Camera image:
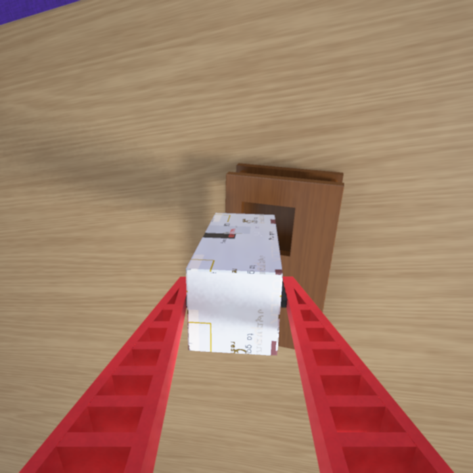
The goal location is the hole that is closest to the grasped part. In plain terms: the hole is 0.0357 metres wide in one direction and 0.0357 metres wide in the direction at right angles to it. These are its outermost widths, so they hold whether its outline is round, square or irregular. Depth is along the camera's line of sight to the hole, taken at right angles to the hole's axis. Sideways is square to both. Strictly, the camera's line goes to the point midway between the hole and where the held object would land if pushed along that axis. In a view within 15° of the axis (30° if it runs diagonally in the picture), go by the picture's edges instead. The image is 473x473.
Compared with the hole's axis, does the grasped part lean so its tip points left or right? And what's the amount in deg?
7° left
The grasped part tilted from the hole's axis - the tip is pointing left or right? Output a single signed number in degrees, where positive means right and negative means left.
-7
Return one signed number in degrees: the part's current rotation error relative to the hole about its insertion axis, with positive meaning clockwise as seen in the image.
-2
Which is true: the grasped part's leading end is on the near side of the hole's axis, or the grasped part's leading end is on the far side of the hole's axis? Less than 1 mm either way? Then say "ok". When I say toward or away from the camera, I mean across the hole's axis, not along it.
ok
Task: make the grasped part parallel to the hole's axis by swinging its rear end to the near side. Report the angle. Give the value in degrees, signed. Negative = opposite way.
-11
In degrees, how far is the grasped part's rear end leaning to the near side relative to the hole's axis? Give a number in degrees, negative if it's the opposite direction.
11
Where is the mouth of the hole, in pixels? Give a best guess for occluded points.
(266, 229)
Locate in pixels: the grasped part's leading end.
(244, 241)
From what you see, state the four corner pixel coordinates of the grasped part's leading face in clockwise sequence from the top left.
(216, 213), (273, 215), (270, 268), (216, 265)
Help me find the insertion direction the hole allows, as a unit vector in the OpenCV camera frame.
[0.26, -0.40, 0.88]
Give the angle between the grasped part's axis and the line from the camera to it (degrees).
19
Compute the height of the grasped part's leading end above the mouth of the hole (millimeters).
30.0
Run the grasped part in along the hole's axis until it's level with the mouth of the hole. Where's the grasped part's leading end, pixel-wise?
(254, 223)
